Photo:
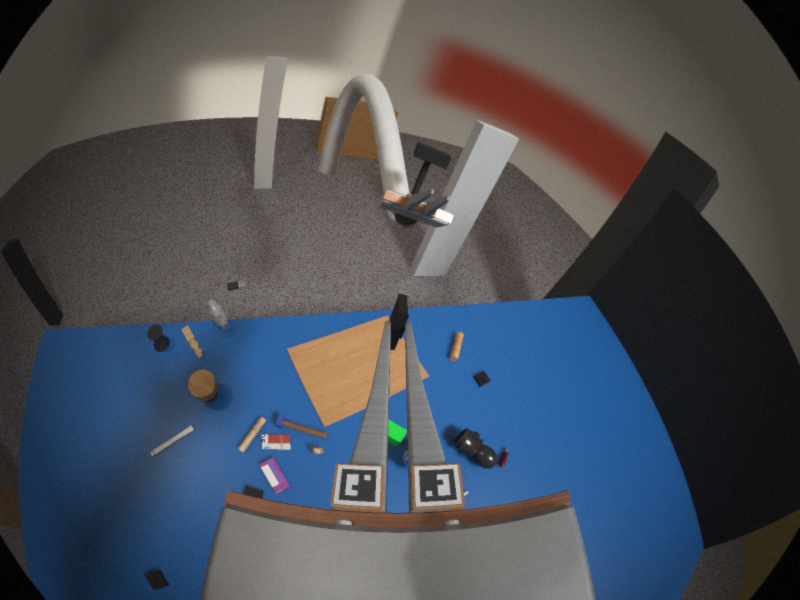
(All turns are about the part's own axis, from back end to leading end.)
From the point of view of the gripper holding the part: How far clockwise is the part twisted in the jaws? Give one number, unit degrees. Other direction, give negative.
17.5

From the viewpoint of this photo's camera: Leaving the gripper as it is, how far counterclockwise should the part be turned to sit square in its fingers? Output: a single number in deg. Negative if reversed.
17.5
